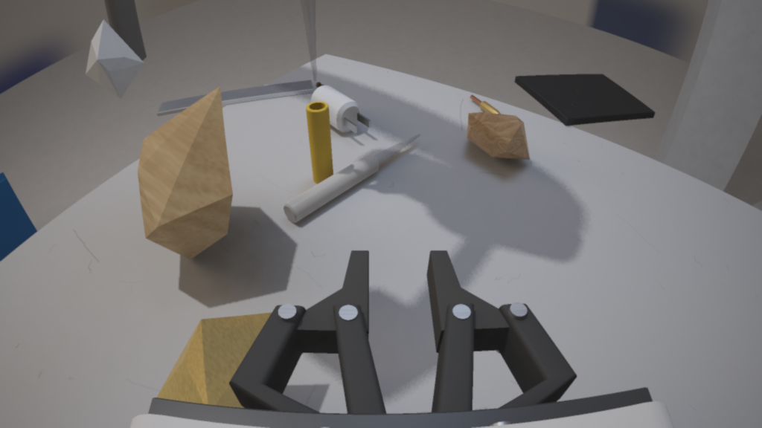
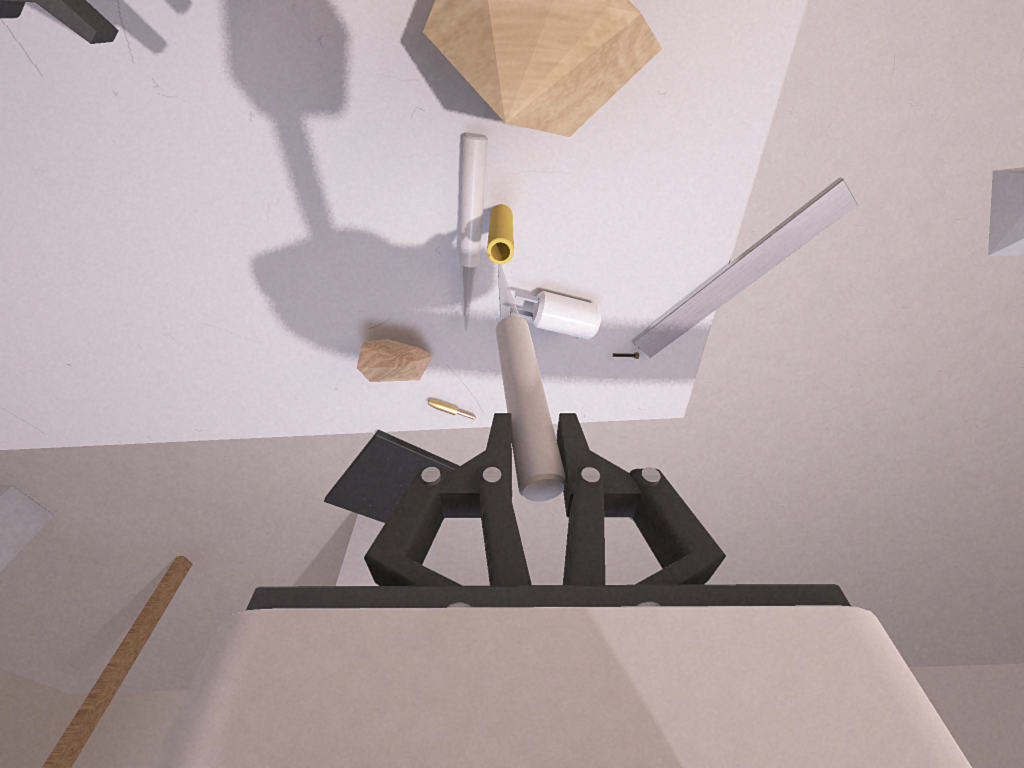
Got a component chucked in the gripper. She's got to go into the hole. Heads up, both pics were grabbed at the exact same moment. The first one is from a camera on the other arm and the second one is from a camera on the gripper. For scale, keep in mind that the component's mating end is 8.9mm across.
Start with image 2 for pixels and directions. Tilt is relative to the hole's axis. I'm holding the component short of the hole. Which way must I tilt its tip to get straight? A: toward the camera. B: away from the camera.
B
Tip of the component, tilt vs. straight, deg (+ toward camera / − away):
4°
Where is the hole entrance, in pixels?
[500, 251]
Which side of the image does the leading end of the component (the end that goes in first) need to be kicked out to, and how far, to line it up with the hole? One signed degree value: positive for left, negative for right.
-6°
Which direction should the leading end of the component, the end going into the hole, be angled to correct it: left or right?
right
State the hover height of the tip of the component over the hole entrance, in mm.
17 mm
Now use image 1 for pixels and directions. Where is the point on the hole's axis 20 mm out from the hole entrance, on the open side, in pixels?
[314, 76]
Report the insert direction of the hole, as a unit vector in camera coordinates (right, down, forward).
[-0.01, 0.73, 0.68]
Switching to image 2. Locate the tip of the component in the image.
[499, 265]
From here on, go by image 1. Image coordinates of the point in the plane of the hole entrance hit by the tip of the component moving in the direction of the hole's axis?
[317, 106]
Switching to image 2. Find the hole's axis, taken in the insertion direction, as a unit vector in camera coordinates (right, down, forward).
[-0.01, -0.64, 0.77]
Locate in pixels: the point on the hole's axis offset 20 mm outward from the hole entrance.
[500, 268]
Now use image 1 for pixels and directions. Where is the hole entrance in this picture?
[317, 106]
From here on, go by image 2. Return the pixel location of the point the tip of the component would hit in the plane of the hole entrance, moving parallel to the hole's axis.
[499, 251]
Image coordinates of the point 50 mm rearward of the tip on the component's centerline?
[511, 326]
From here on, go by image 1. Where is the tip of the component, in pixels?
[315, 80]
